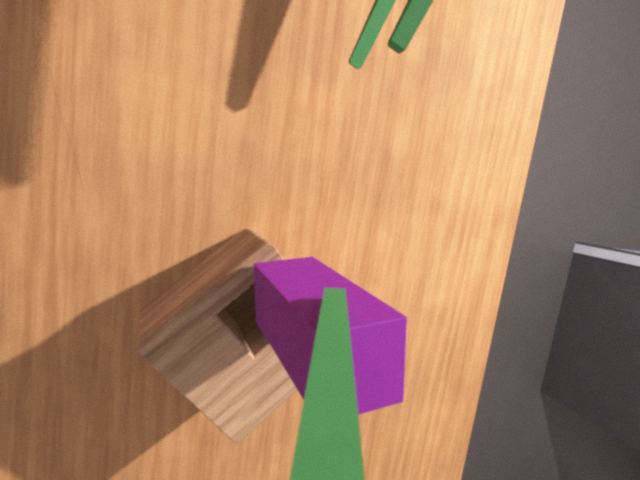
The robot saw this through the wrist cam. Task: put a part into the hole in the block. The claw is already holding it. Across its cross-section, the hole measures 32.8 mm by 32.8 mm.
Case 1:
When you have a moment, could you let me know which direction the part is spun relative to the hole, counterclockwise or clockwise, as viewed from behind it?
Clockwise
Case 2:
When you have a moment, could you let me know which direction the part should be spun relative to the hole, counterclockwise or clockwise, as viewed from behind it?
Counterclockwise
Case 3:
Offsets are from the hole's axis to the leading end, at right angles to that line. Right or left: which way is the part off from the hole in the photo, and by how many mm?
Right, 12.7 mm
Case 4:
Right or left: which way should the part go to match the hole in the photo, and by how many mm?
Left, 12.7 mm
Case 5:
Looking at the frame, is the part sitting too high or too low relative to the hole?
Too high
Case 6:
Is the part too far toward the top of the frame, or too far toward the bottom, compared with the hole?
Too far toward the top
